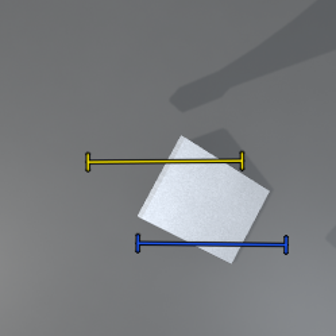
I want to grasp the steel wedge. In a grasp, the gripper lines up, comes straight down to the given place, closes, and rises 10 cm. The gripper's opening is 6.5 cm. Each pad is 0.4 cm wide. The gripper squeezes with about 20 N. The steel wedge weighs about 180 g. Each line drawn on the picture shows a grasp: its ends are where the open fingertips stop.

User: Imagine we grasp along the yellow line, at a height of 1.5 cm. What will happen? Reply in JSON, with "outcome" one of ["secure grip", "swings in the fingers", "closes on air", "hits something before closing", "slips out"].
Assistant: {"outcome": "slips out"}
